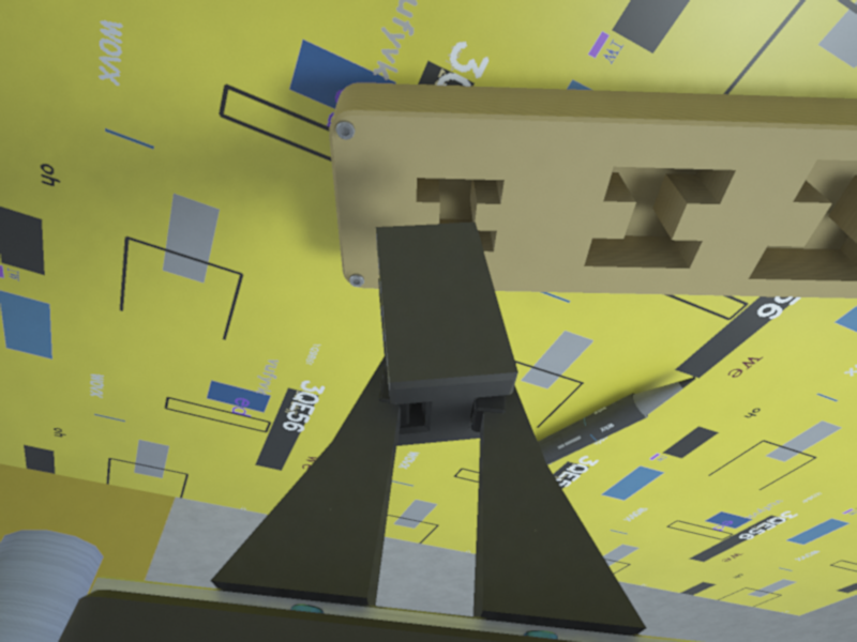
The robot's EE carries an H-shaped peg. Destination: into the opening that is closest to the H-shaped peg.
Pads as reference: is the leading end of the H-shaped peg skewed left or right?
Left

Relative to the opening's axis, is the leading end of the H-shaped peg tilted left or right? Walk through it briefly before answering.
Leading end at (424, 259)
50 mm back along its center line: (448, 401)
If it were straight, that would be at (424, 388)
The difference has a component of 22.7 px right
At about 4.26 px/mm, that's 22.7 / 4.26 = 5.3 mm
Its rear end leans asin(5.3 / 50) = 6° that way, so its leading end points left
Answer: Left

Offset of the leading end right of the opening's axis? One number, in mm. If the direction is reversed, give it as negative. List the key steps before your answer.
Leading end at (424, 259), opening at (457, 216)
Gap along the axis ≈ 30.8 mm
Pushed straight in, it lands at (423, 205)
Its miss has a component of 33.2 px left
Scale that way ≈ 2.89 px/mm
Offset = 33.2 / 2.89 = 11.5 mm
Answer: -11.5

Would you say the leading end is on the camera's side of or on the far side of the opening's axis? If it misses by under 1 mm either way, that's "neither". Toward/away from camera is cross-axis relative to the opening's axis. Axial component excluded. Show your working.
Leading end at (424, 259), opening at (457, 216)
Gap along the axis ≈ 30.8 mm
Pushed straight in, it lands at (423, 205)
Its miss has a component of 13.2 px towards the camera
Scale that way ≈ 2.51 px/mm
Offset = 13.2 / 2.51 = 5.3 mm
Answer: Camera's side

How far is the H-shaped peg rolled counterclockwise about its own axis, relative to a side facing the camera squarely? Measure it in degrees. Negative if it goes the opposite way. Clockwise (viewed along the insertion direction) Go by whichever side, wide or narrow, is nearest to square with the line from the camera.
-9

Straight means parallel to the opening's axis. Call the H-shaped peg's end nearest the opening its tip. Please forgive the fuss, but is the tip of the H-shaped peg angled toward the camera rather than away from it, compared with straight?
Yes
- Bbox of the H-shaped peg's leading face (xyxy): [380, 223, 469, 290]
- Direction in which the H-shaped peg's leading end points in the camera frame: [-0.12, -0.75, 0.65]
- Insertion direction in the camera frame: [-0.01, -0.68, 0.73]
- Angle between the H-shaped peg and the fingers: 12 deg
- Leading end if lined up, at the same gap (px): (462, 270)
